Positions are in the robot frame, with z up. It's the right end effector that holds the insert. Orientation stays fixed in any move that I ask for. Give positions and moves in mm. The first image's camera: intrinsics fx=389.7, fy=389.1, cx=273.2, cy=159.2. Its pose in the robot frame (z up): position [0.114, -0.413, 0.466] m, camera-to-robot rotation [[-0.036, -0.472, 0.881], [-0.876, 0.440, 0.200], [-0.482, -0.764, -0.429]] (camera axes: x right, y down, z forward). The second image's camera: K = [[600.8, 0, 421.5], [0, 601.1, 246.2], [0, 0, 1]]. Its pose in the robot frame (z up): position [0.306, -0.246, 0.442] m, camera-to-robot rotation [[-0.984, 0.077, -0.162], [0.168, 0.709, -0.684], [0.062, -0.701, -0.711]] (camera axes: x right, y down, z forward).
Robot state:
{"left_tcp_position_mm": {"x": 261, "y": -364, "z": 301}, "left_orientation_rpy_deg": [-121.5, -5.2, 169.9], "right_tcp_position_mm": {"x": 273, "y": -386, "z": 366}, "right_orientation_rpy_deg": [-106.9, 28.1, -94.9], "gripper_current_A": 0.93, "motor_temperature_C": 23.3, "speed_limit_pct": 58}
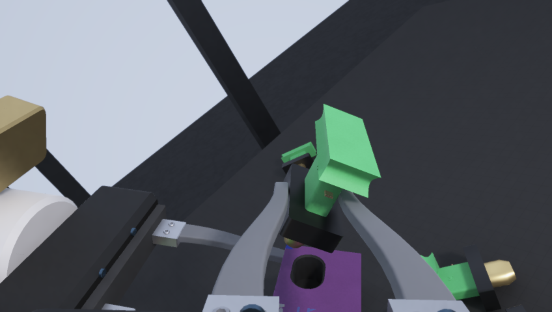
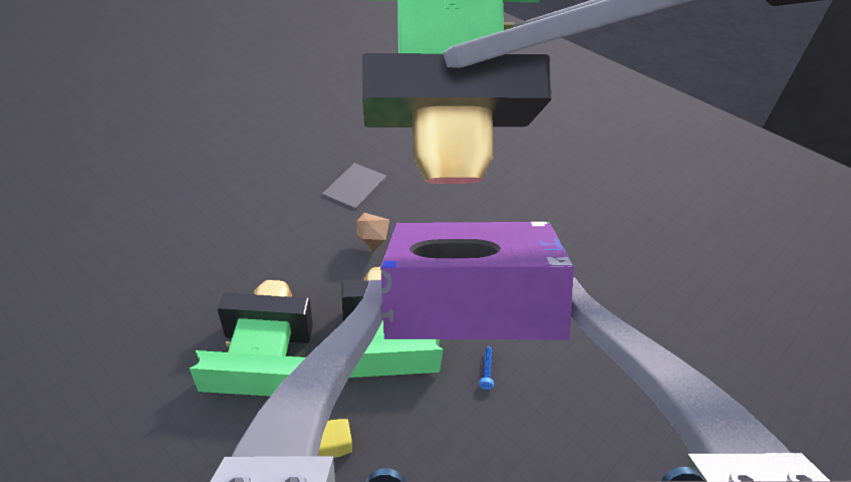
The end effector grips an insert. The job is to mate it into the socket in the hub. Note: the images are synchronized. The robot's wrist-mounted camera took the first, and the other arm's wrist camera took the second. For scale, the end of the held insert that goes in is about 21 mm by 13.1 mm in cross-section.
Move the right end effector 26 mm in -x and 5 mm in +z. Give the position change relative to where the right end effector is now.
{"x": -26, "y": 0, "z": 5}

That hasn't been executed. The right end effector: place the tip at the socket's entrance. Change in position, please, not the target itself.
{"x": -2, "y": 3, "z": -23}
